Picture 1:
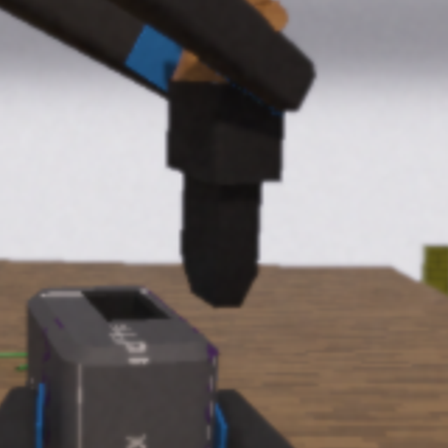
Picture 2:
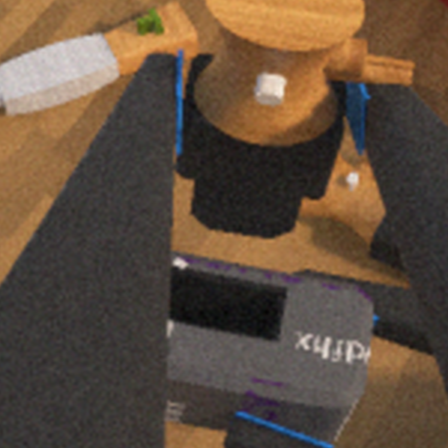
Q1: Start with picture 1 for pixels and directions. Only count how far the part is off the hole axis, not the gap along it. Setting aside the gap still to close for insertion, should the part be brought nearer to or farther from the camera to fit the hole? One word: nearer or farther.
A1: nearer
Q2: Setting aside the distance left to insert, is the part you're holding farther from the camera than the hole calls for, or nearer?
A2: Farther
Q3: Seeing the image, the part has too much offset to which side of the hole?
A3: The right
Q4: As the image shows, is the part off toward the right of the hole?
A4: Yes
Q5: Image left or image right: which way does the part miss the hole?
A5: Image right
